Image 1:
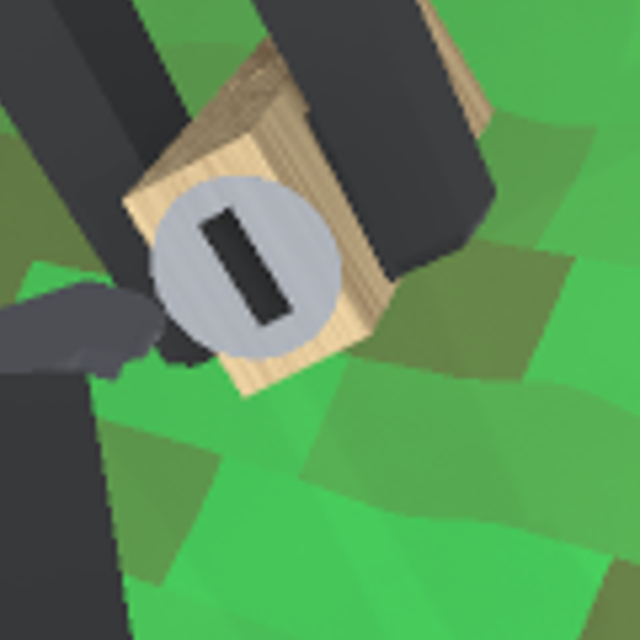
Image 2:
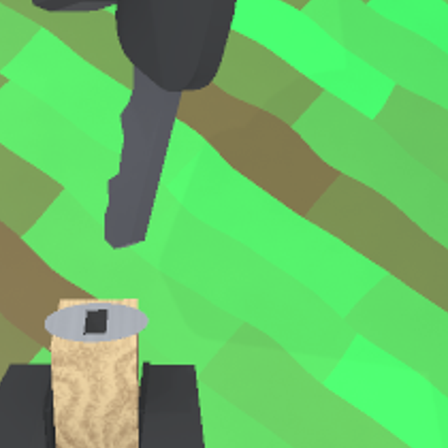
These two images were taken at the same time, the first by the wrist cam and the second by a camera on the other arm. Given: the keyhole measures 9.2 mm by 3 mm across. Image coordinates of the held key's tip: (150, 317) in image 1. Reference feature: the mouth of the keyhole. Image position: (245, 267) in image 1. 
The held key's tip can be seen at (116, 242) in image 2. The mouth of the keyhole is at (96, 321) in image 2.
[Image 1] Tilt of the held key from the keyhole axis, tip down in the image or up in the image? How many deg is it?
Down, 6 degrees

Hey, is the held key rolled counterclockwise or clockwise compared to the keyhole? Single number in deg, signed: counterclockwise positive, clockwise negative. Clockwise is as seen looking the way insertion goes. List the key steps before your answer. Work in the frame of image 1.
Across its tip, its midline runs from (136, 306) to (163, 327)
Matched to the keyhole, that would run from (142, 300) to (157, 333)
So it's rolled about 34° counterclockwise
Answer: 34

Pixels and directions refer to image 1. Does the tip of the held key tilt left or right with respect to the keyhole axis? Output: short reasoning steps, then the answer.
Tip at (150, 317)
10 mm back along its center line: (66, 347)
If it were straight, that would be at (110, 369)
The difference has a component of 46.3 px left
At about 14.32 px/mm, that's 46.3 / 14.32 = 3.2 mm
Its rear end leans asin(3.2 / 10) = 19° that way, so its tip points right
Answer: Right

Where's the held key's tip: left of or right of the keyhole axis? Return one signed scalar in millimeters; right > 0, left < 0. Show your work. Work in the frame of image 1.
Tip at (150, 317), keyhole at (245, 267)
Gap along the axis ≈ 12.2 mm
Pushed straight in, it lands at (194, 258)
Its miss has a component of 52.0 px left
Scale that way ≈ 13.18 px/mm
Offset = 52.0 / 13.18 = 3.9 mm
Answer: -3.9
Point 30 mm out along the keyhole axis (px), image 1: (135, 424)
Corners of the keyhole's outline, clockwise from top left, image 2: (86, 310), (108, 309), (105, 334), (83, 334)
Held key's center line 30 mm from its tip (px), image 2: (164, 38)
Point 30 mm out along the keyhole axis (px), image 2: (90, 108)
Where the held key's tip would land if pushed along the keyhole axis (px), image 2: (118, 328)
